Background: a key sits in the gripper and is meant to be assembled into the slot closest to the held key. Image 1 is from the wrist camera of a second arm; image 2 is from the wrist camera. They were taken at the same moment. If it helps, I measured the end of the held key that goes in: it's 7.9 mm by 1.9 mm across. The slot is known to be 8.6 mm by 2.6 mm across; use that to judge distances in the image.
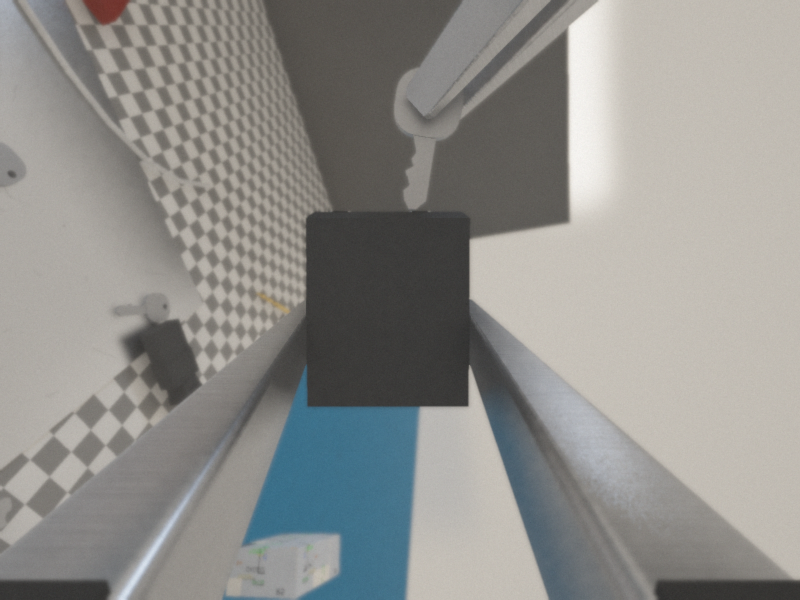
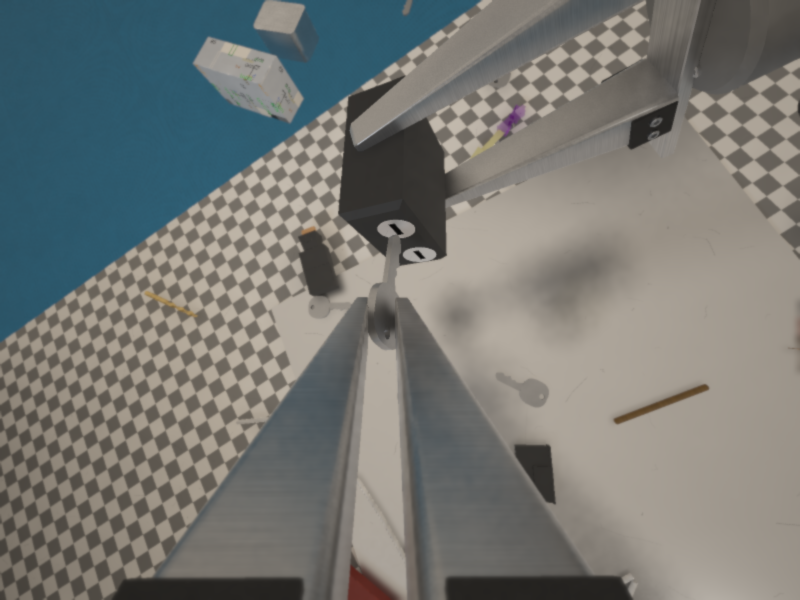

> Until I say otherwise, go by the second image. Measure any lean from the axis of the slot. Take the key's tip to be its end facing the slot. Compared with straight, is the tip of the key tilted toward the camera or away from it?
The tip is tilted 7.6° away from the camera.

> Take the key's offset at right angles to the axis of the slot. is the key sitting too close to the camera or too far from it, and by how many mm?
too far from the camera, 2.2 mm

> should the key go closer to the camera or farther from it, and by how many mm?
closer to the camera, 2.2 mm

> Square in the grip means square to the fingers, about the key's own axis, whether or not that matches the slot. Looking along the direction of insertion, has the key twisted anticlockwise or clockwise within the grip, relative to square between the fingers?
anticlockwise

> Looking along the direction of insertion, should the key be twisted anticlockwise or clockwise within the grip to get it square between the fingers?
clockwise

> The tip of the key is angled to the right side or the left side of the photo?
It is angled to the right side.

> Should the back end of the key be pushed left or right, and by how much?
Right, 5.0°
